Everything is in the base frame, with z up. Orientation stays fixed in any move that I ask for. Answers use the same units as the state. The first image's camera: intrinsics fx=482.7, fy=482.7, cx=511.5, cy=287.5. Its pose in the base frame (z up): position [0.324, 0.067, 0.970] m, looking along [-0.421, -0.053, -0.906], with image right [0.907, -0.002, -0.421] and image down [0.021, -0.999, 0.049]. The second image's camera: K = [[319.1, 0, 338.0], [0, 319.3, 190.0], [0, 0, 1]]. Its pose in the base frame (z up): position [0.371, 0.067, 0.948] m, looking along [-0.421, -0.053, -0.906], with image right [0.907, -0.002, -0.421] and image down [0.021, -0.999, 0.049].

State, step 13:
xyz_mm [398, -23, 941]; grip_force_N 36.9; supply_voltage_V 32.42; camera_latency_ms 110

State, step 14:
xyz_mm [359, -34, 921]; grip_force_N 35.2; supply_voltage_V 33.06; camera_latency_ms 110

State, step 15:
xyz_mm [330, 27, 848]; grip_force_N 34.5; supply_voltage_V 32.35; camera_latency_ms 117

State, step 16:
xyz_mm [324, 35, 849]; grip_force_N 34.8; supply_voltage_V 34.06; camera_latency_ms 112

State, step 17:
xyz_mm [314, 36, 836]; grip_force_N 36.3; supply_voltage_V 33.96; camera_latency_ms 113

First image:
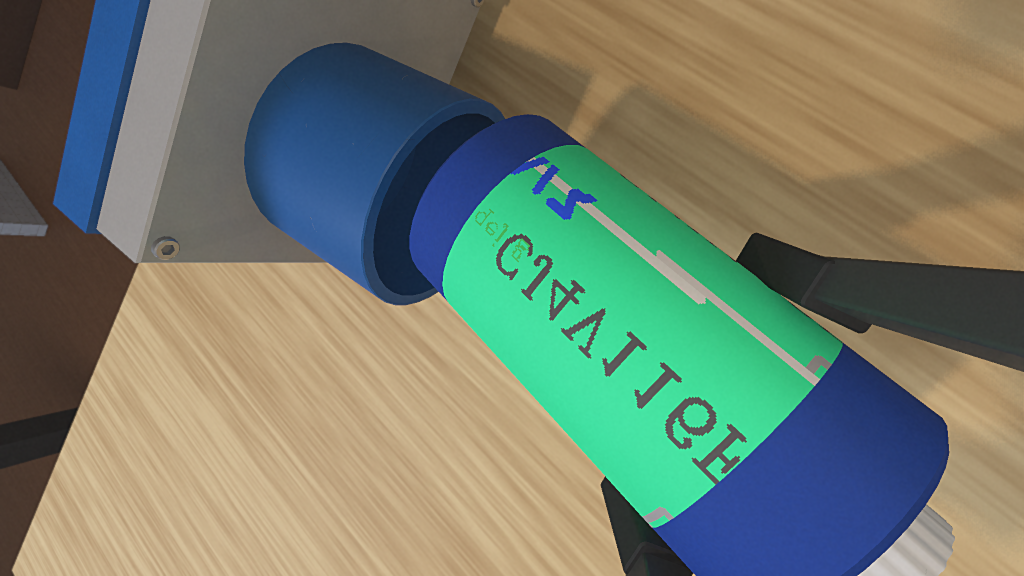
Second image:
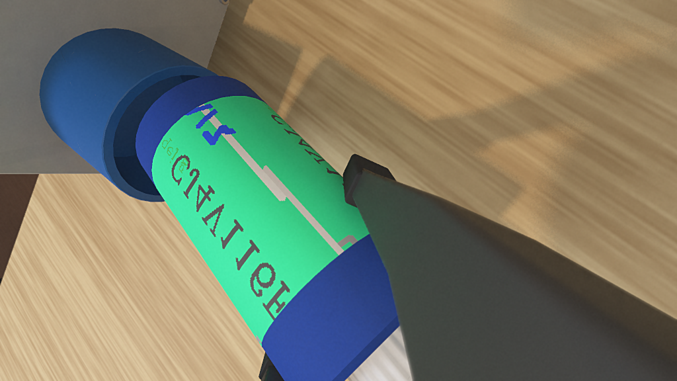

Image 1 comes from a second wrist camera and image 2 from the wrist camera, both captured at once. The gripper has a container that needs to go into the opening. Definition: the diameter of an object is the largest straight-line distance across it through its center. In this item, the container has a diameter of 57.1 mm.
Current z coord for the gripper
836 mm
